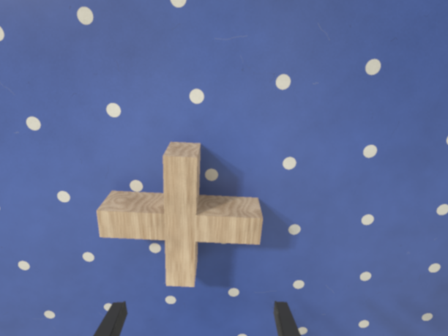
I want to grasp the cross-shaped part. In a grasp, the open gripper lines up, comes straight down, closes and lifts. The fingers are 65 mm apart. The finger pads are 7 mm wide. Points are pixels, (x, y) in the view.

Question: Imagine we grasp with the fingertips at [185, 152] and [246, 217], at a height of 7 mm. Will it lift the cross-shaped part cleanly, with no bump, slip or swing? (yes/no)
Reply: no
